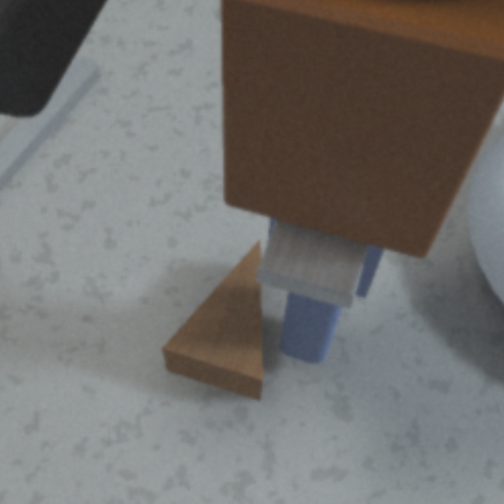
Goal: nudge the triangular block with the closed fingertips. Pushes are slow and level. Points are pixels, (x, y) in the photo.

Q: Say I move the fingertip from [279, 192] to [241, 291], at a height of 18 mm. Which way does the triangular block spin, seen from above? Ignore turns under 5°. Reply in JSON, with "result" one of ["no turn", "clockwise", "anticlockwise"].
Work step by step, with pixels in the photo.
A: In the photo, it goes mostly down.
The center of mass is at [229, 332]. Projected to the push's height, it's at [229, 326].
The push's line passes through the center of mass.
Pushing down, through the center of mass, slides it with almost no turn.
Answer: {"result": "no turn"}
